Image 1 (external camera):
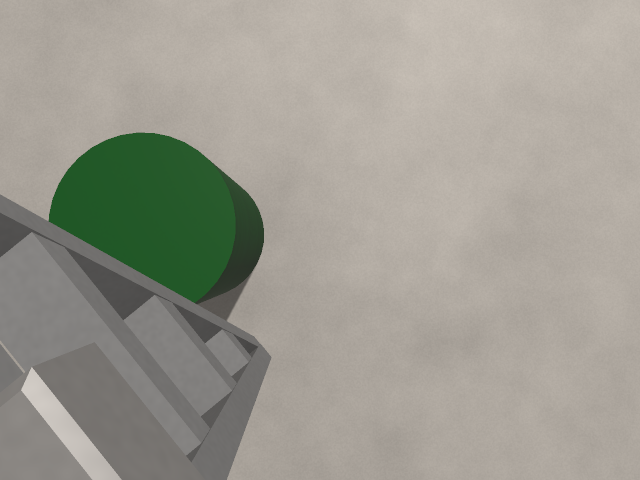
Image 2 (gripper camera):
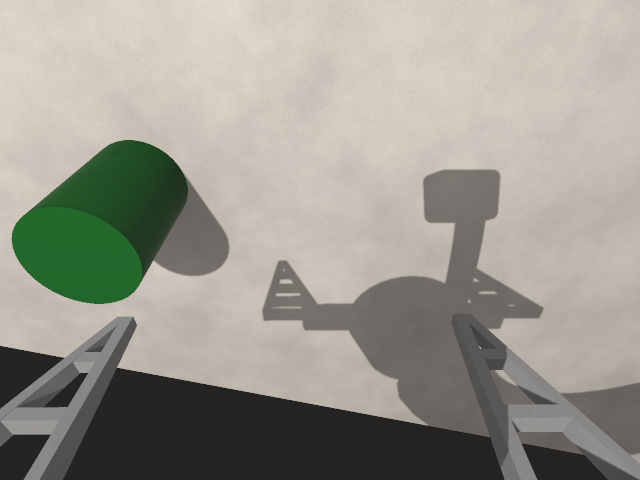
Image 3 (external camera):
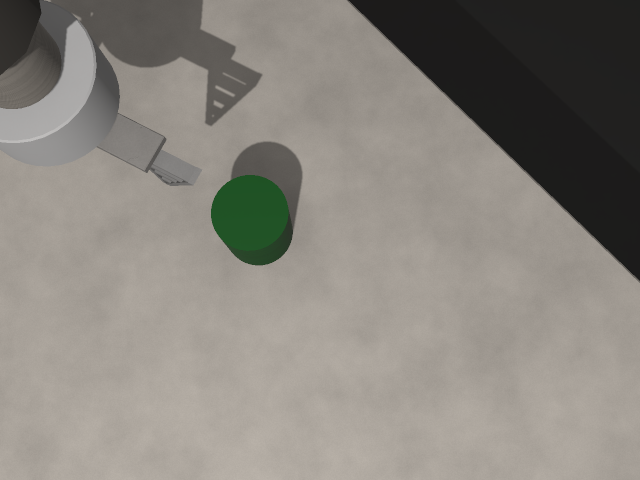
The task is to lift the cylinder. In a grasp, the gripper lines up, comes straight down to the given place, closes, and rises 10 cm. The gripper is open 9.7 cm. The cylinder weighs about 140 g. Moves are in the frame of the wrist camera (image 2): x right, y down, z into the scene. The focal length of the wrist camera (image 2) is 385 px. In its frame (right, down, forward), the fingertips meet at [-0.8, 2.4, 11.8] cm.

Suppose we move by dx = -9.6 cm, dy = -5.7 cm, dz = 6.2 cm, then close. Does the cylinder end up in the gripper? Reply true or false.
false

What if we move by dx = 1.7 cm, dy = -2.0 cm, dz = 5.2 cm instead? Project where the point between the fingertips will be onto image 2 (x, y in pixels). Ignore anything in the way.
[339, 249]

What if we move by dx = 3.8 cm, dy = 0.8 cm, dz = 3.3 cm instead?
[394, 321]
